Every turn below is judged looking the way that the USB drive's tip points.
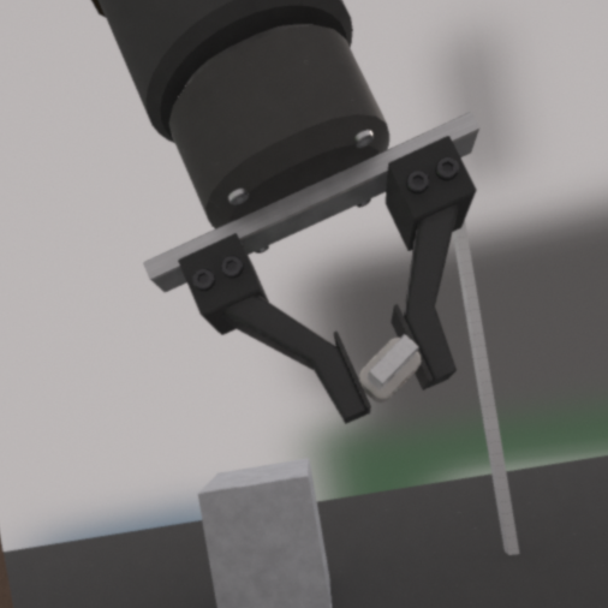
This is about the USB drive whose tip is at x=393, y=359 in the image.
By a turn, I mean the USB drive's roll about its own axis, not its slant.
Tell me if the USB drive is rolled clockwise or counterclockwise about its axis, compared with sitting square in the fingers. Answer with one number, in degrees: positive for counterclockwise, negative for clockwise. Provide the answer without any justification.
-22
